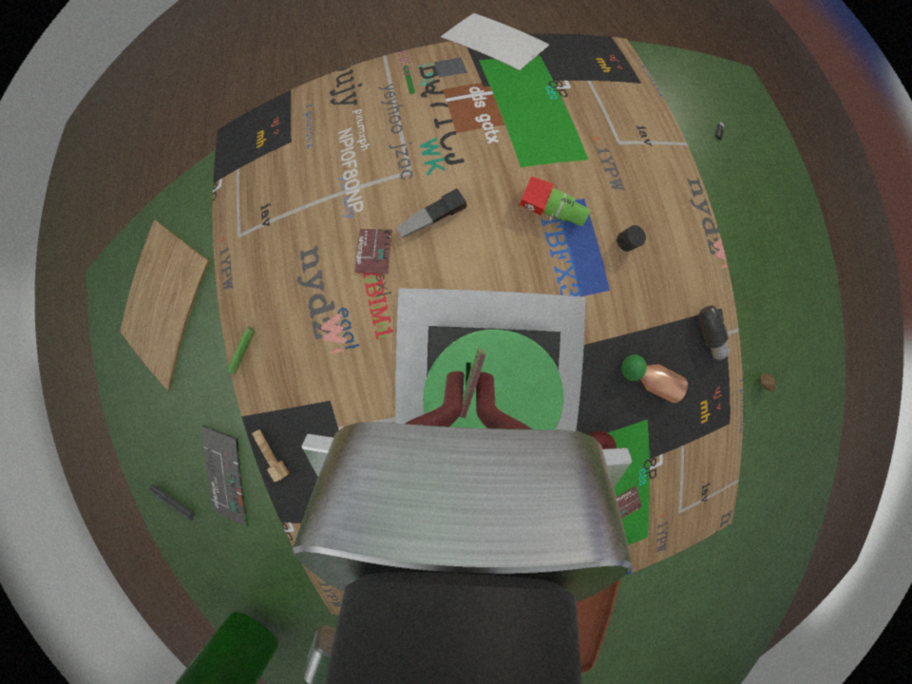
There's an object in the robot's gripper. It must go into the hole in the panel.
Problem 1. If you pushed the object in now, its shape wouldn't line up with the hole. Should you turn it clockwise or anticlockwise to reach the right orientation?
Turn it anticlockwise.
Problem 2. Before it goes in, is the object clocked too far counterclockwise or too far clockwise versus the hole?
clockwise
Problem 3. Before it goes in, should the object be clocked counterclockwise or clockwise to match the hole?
counterclockwise
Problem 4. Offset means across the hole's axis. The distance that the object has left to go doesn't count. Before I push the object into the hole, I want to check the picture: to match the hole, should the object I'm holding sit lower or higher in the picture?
lower
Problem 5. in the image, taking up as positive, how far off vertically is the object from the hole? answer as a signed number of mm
+10.3 mm
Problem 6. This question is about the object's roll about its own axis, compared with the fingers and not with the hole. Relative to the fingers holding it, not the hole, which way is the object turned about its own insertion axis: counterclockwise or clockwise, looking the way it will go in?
Clockwise
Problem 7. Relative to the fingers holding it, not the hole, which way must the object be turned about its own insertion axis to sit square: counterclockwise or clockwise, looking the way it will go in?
Counterclockwise
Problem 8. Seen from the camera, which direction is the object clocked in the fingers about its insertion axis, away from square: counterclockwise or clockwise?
clockwise
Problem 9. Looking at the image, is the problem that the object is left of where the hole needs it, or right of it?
It's right of it.
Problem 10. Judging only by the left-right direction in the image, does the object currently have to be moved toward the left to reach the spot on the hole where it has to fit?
Yes
